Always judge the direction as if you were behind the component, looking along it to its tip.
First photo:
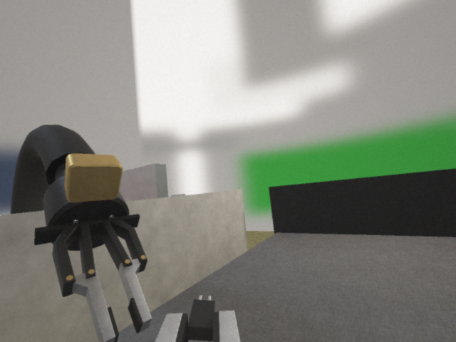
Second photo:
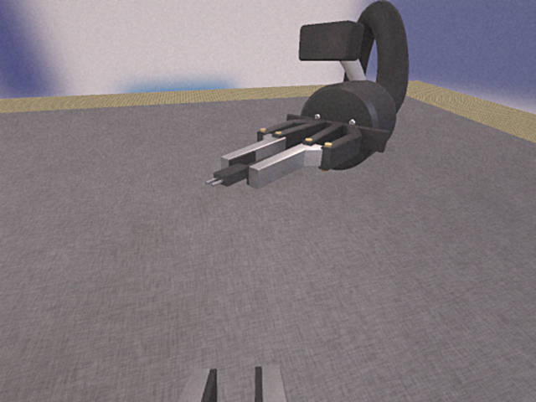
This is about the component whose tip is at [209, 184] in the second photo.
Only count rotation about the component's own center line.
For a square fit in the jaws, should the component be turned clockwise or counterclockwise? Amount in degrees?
Counterclockwise, 6 deg
